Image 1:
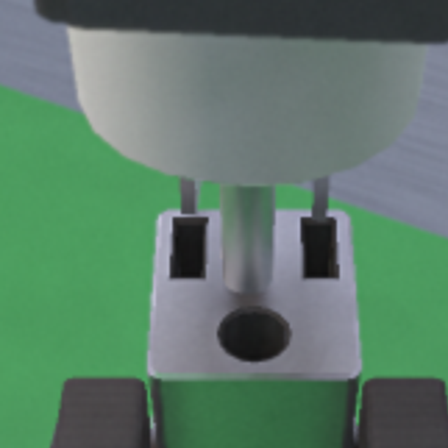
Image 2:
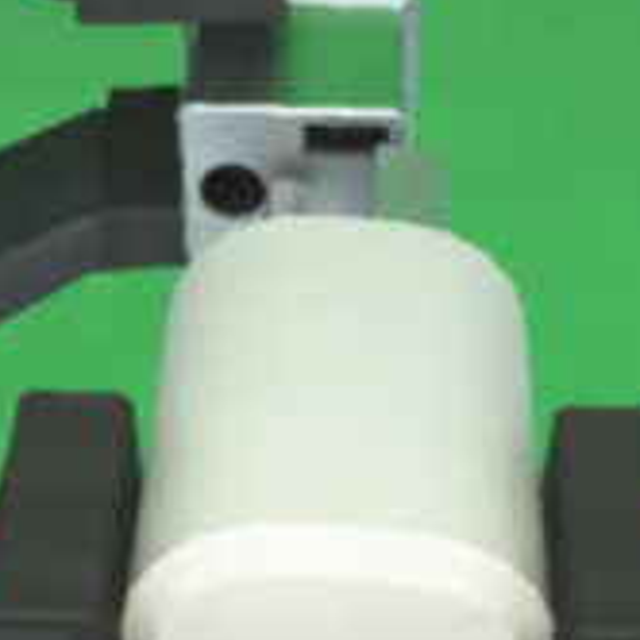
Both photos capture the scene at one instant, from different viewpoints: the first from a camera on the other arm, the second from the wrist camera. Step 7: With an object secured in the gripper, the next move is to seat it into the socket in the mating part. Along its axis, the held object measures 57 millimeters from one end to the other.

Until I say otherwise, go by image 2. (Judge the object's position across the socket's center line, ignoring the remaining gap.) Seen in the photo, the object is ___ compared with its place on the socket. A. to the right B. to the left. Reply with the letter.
A

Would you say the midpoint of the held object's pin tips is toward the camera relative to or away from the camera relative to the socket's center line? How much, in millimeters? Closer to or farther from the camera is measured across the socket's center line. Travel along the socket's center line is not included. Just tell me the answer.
toward, 0.3 mm

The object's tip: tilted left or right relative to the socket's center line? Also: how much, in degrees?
0 degrees
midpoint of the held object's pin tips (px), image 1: (252, 234)
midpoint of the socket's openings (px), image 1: (254, 286)
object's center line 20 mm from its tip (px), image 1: (252, 59)
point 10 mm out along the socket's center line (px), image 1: (254, 208)
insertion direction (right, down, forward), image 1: [0.00, 0.60, 0.80]
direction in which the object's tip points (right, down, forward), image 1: [0.00, 0.60, 0.80]
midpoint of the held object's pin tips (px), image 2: (349, 201)
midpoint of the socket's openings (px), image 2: (292, 192)
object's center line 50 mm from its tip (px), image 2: (337, 605)
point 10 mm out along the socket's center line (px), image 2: (287, 257)
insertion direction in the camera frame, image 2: [0.03, -0.71, 0.70]
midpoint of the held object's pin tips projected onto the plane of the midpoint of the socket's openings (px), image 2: (349, 193)
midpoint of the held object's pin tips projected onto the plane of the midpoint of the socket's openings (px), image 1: (252, 243)
